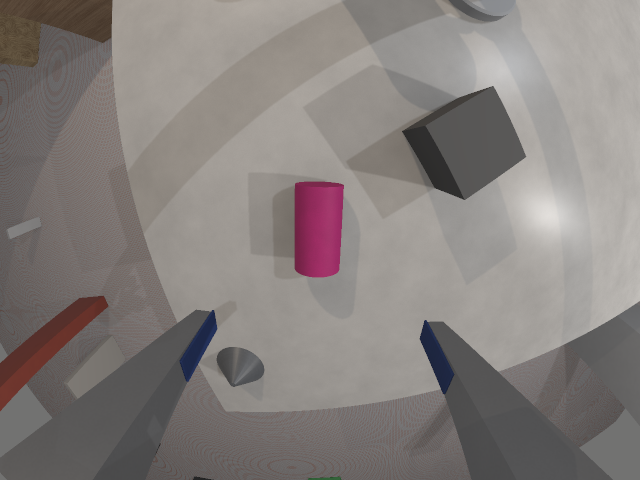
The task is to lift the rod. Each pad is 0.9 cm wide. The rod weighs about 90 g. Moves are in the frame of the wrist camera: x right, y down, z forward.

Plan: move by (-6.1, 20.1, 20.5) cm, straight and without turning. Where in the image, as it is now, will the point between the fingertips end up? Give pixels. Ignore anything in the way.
(272, 419)

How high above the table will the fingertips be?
3.4 cm

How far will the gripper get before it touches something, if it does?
All the way
